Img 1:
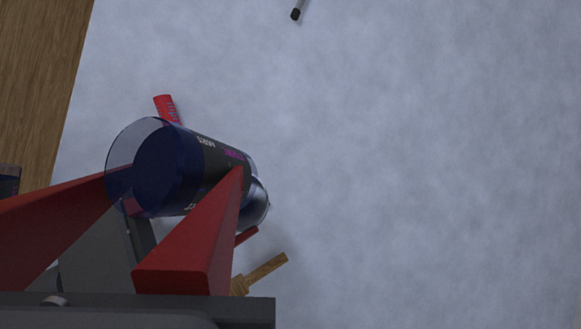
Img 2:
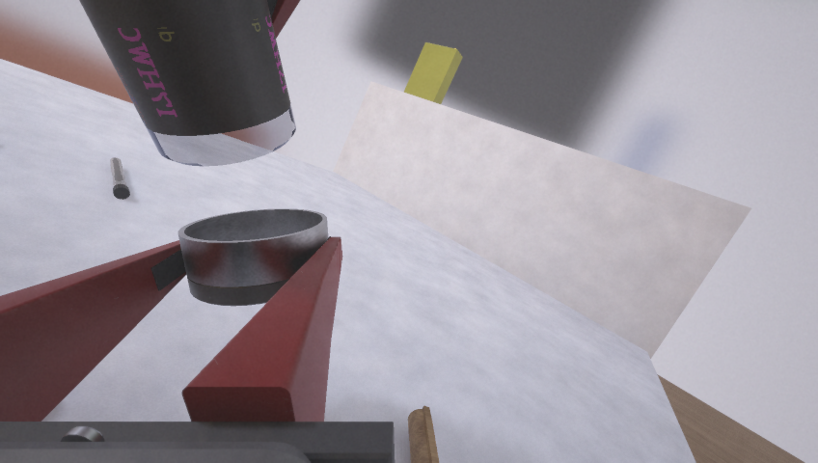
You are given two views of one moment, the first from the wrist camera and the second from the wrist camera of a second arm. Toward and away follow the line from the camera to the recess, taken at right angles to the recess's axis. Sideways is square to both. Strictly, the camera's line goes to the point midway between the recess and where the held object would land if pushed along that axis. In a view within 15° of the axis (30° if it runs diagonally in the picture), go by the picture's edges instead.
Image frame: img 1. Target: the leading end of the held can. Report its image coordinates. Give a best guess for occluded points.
[230, 180]

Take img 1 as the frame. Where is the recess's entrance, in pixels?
[237, 199]

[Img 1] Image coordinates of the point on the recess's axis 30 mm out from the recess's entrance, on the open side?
[230, 191]

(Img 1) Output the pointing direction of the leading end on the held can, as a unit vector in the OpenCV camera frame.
[0.30, 0.14, 0.94]

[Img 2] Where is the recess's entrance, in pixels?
[258, 222]

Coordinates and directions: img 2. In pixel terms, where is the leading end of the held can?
[232, 139]

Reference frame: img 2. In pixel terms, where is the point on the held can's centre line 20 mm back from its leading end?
[213, 86]

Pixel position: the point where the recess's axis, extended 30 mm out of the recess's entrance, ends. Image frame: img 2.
[248, 148]

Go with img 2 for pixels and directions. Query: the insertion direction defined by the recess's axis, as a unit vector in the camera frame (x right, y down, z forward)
[0.00, 0.96, 0.28]

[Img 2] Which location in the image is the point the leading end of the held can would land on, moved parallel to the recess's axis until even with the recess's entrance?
[244, 220]

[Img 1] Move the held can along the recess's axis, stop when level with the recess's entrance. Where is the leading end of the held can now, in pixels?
[237, 189]

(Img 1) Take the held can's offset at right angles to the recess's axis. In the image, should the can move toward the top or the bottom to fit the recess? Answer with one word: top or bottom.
bottom

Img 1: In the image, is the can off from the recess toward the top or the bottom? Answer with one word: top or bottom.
top

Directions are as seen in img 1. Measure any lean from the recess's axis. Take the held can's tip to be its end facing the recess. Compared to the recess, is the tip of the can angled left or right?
Right.

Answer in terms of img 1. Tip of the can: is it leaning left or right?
Right.

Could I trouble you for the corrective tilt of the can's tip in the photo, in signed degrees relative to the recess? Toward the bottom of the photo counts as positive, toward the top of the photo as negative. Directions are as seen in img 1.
+10°

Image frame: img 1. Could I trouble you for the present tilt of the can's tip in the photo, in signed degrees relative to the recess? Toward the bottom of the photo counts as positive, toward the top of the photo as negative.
-10°
